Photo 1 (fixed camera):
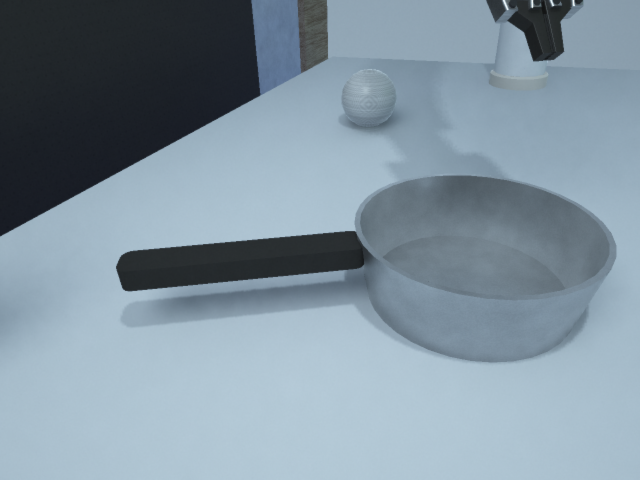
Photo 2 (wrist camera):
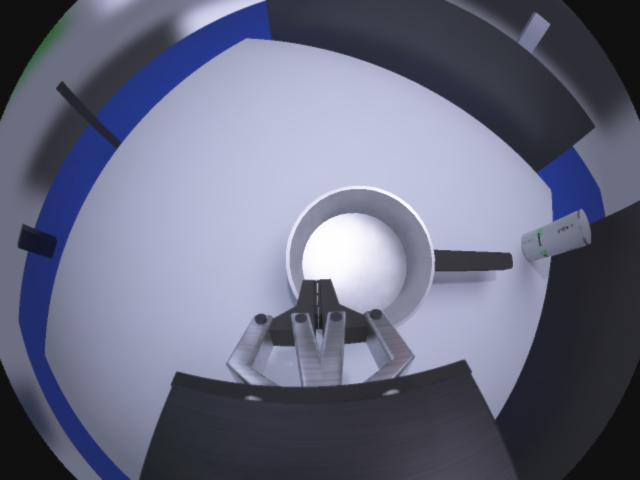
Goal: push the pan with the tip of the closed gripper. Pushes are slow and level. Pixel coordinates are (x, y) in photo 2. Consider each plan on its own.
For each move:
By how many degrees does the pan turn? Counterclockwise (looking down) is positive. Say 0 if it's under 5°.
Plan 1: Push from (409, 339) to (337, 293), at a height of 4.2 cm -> -36
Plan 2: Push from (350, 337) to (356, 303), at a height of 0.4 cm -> 0
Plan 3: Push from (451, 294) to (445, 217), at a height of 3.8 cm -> 32
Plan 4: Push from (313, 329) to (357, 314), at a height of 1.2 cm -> 15
